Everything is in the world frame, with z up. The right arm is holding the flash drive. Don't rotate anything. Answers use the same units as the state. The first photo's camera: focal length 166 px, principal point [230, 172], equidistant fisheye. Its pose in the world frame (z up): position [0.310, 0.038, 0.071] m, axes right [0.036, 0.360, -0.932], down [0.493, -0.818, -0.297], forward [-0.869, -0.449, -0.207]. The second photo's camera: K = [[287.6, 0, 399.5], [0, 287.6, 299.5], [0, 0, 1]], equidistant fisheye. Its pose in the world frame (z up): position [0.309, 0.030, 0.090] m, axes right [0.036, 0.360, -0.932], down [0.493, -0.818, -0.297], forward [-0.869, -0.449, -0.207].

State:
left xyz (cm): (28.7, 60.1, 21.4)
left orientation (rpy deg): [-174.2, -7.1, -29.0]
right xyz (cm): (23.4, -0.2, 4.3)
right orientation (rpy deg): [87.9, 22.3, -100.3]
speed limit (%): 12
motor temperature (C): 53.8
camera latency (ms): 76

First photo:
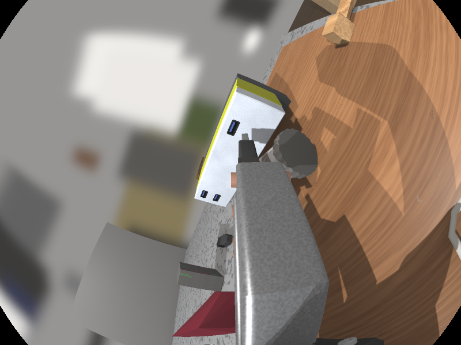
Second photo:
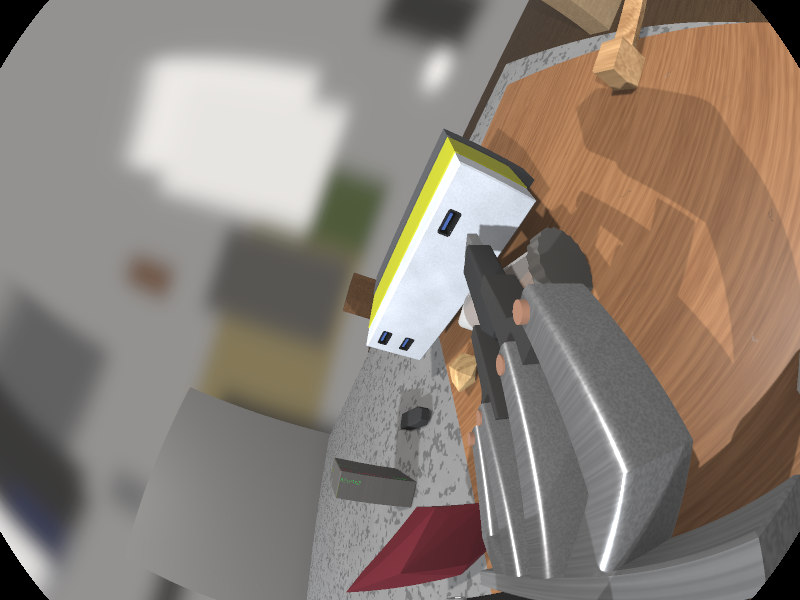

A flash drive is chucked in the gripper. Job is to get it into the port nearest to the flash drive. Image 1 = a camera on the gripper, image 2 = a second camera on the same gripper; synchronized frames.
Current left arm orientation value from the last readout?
[-174.2, -7.1, -29.0]
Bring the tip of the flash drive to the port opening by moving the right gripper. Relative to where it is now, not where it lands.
(-1.1, 0.4, 1.0)
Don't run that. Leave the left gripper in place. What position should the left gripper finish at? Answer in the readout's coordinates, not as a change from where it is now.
(28.7, 60.1, 21.4)
